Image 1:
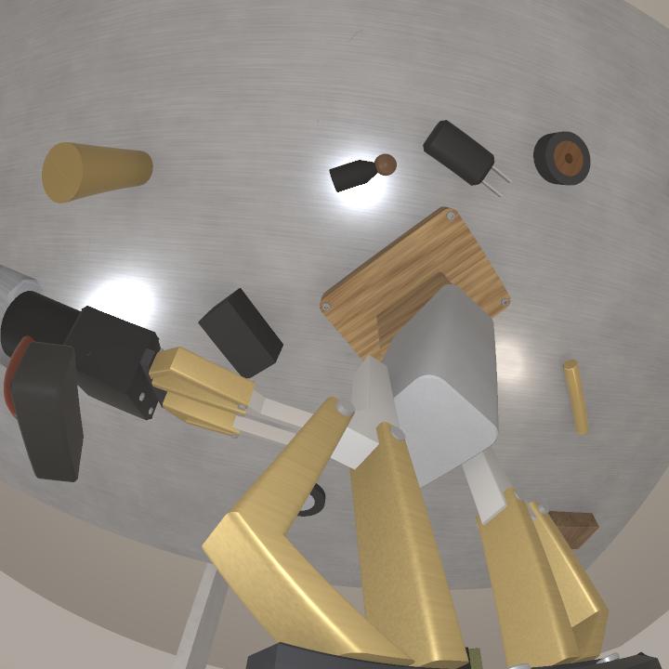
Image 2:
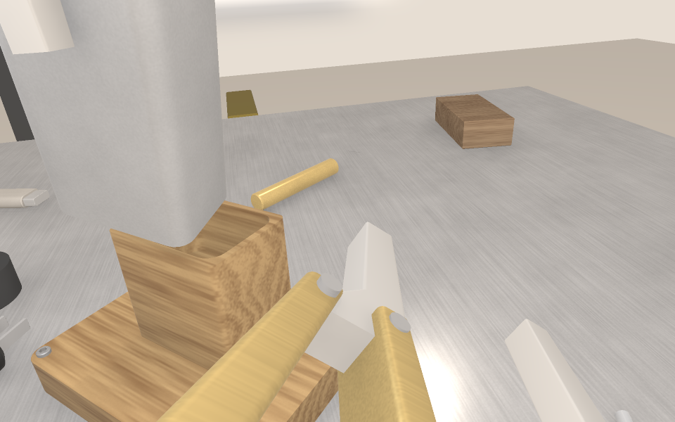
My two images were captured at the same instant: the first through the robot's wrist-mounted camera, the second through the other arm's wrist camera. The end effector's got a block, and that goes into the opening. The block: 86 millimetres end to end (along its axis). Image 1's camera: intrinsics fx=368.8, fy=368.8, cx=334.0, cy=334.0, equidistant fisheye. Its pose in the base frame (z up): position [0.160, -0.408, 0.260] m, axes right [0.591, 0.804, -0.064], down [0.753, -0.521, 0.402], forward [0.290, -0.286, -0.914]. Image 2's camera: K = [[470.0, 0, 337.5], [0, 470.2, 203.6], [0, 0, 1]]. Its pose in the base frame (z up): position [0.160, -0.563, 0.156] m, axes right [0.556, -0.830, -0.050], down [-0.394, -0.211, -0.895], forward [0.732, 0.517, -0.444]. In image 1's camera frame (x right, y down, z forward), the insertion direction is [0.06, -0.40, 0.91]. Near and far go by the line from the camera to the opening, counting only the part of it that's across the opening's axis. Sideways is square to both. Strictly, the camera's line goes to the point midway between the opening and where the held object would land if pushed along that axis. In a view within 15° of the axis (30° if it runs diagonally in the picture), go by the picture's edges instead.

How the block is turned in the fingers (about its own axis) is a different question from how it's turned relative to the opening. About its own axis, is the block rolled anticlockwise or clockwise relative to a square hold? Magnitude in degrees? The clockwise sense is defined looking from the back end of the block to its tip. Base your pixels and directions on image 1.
Clockwise, 2.0°
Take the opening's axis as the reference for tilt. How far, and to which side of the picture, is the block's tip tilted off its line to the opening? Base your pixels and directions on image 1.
16.3° to the right
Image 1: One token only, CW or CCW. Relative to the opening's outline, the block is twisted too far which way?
CCW
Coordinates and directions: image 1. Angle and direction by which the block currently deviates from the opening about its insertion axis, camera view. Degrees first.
15.0° counterclockwise
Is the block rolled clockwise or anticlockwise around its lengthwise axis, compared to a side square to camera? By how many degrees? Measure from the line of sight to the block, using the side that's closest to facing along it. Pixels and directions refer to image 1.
Clockwise, 31.9°
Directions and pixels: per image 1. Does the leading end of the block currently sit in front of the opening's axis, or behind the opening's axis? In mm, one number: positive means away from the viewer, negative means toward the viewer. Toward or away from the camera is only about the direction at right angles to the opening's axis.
-14.7
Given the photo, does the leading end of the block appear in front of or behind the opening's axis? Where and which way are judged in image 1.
In front
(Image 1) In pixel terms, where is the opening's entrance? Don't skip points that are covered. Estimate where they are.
[438, 348]
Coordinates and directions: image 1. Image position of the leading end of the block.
[441, 333]
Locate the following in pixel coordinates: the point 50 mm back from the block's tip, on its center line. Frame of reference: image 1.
[429, 386]
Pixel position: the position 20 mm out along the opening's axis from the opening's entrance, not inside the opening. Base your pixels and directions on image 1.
[445, 364]
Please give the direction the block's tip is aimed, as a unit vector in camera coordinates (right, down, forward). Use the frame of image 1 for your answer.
[0.35, -0.43, 0.83]
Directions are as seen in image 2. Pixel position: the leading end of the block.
[147, 200]
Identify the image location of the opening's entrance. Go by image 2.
[196, 223]
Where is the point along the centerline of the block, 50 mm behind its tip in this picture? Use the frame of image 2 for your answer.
[120, 73]
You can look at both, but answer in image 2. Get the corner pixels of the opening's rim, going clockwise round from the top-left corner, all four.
[116, 228], [185, 193], [276, 217], [211, 262]
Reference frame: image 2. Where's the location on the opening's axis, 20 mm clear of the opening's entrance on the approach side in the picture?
[186, 176]
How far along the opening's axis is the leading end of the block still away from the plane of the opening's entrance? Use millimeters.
14.2 mm
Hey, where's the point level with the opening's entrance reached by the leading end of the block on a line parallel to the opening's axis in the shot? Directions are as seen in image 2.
[155, 234]
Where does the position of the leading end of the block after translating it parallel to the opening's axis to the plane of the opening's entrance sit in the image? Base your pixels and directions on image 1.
[436, 323]
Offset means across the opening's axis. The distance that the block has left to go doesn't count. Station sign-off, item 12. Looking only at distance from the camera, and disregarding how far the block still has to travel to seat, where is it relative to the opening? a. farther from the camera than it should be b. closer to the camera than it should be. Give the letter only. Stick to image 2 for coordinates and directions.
b
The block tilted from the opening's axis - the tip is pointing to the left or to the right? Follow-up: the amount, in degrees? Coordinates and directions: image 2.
Left, 2.7°
